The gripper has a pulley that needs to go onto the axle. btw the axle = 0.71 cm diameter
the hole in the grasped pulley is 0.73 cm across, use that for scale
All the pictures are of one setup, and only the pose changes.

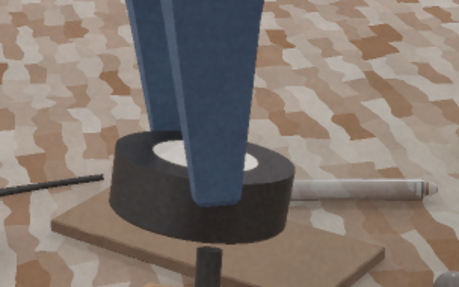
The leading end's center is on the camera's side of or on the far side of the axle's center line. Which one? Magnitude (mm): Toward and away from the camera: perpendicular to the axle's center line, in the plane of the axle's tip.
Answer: Camera's side, 0.3 mm

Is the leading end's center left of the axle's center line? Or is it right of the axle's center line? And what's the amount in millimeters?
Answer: Left, 3.9 mm

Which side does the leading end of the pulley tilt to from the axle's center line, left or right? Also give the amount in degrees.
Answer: Left, 5°

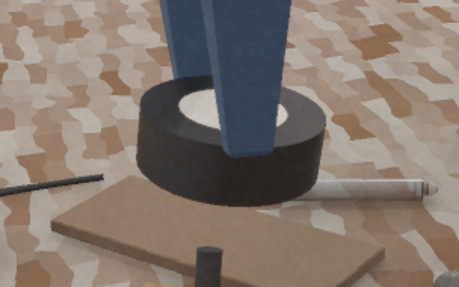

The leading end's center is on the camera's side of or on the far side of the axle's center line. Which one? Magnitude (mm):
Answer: Camera's side, 3.7 mm

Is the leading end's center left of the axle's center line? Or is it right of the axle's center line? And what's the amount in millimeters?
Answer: Right, 3.2 mm

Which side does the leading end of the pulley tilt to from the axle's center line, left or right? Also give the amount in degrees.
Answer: Left, 3°

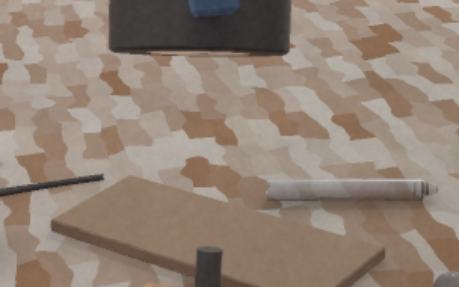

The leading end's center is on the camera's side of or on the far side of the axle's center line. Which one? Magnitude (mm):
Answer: Far side, 7.6 mm

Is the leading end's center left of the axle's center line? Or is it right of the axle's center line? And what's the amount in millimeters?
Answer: Left, 5.8 mm

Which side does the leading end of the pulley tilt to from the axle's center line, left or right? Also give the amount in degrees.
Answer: Right, 2°

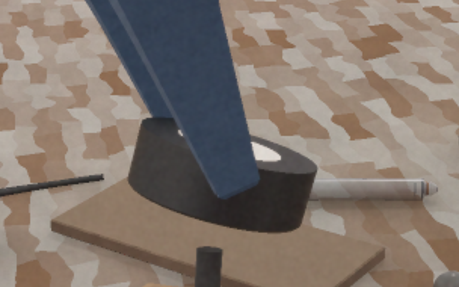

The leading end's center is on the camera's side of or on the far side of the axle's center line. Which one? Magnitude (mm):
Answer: Camera's side, 1.7 mm

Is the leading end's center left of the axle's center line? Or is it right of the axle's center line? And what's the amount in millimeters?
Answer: Right, 0.4 mm

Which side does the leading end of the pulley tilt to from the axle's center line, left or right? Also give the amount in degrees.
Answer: Left, 12°

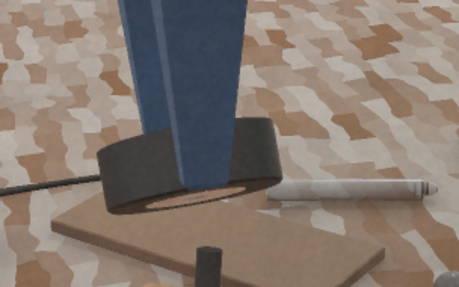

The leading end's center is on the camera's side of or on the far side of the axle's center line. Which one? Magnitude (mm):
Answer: Camera's side, 0.8 mm

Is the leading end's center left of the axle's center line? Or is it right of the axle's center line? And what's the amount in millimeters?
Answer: Left, 4.6 mm

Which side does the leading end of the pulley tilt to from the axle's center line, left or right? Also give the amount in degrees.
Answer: Right, 13°

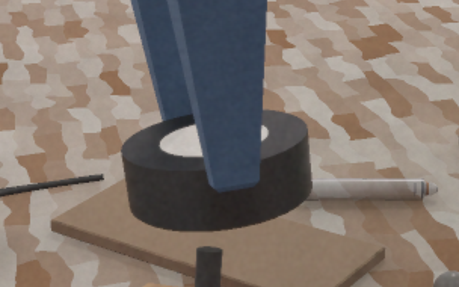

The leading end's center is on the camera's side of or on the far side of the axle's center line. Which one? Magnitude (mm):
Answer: Camera's side, 8.2 mm

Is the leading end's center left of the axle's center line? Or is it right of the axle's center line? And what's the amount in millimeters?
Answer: Right, 2.1 mm

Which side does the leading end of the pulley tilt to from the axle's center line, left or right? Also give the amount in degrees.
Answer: Right, 10°

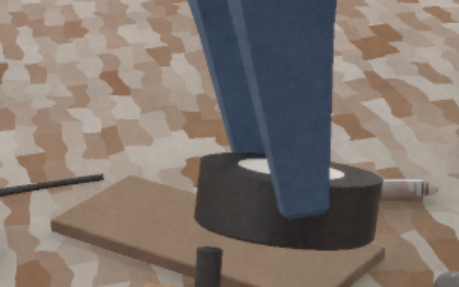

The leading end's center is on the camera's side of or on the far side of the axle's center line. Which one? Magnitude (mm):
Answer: Camera's side, 4.2 mm

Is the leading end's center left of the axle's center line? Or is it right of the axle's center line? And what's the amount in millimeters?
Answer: Right, 19.2 mm

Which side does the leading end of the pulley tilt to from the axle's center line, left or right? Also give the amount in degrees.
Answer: Left, 3°

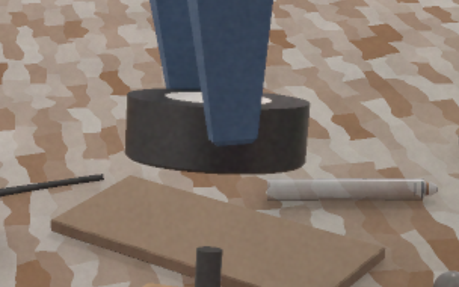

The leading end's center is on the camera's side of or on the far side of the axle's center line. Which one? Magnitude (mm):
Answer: 0.0 mm

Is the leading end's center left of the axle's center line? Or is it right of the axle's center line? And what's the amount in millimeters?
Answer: 0.0 mm

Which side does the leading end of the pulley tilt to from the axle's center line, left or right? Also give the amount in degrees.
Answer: 0°
